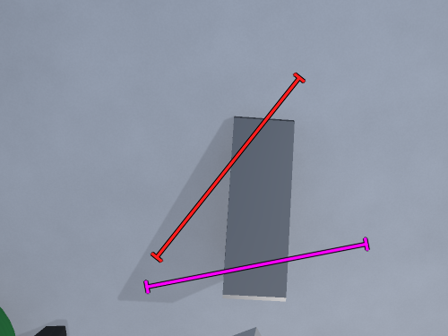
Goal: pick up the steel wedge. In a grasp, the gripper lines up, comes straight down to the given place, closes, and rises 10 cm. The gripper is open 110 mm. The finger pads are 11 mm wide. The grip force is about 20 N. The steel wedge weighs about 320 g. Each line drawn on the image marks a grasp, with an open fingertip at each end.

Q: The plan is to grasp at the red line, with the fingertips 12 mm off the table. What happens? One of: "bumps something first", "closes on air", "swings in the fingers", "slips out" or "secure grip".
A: slips out
